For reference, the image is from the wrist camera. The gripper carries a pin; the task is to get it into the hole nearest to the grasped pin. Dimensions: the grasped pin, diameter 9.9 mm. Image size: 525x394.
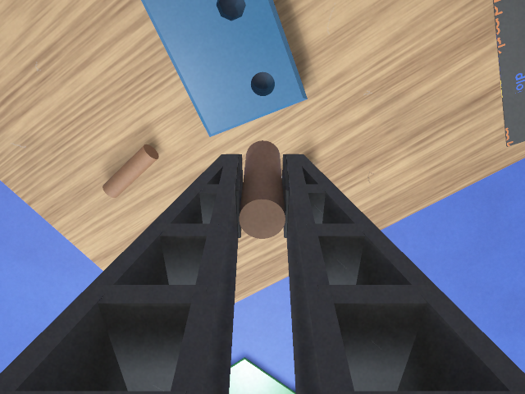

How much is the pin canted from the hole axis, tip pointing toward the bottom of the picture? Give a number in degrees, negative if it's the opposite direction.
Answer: 2
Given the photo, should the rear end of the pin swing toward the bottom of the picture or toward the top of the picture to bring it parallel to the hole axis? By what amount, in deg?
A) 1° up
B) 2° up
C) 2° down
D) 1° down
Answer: C
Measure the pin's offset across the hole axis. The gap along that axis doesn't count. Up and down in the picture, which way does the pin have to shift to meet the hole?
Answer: Up
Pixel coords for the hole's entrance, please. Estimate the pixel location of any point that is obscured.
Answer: (262, 84)
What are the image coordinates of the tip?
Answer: (263, 156)
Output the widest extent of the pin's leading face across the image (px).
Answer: 34
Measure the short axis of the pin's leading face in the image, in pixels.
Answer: 31
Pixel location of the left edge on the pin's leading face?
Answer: (246, 156)
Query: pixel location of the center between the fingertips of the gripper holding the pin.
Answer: (262, 177)
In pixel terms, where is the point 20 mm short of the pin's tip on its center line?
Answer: (262, 187)
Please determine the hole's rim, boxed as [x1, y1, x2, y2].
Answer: [250, 71, 274, 96]
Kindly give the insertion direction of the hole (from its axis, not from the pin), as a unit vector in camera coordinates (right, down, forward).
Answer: [0.00, -0.51, 0.86]
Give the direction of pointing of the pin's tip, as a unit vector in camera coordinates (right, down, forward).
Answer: [0.01, -0.47, 0.88]
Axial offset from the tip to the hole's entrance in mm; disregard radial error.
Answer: Hard to tell when looking along the axis: about 72 to 92 mm. A side view would settle it.
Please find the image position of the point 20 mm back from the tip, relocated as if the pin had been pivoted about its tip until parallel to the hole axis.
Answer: (263, 190)
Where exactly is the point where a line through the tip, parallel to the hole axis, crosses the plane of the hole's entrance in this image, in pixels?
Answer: (262, 86)
